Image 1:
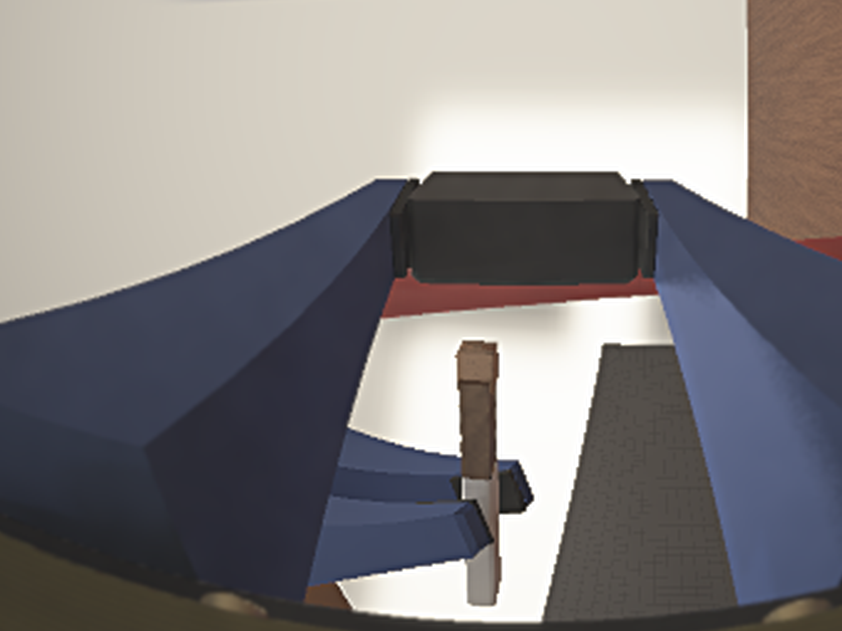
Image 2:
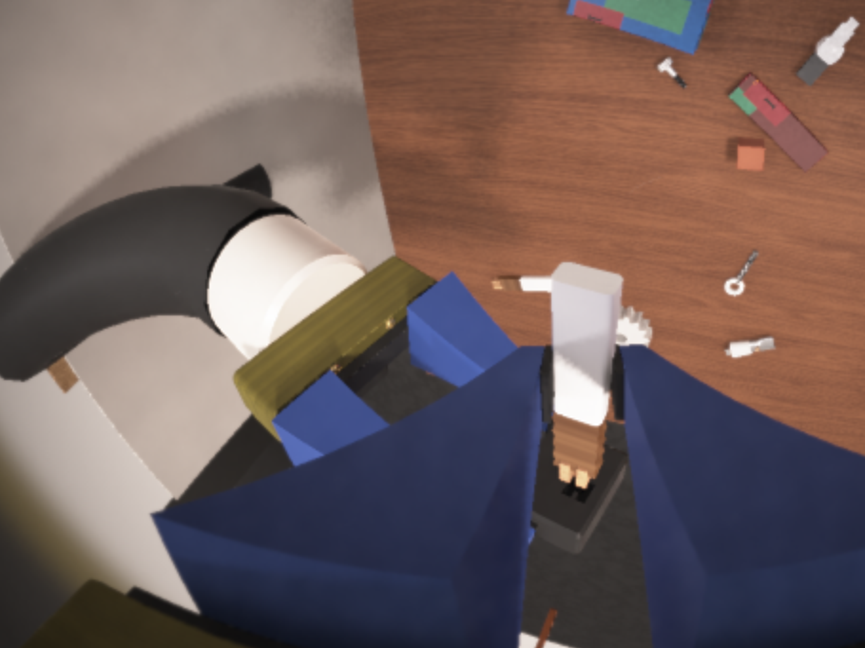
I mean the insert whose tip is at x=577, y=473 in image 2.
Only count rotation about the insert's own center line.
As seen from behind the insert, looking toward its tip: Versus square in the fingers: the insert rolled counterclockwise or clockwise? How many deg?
Clockwise, 22°

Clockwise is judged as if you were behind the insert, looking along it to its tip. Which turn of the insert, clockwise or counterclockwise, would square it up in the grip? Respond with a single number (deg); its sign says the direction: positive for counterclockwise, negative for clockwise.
22

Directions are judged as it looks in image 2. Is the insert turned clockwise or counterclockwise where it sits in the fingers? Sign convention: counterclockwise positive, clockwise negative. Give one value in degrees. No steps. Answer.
-22

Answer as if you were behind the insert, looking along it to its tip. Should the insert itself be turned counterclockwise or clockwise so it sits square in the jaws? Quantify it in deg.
Counterclockwise, 22°

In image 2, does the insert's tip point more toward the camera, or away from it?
Away
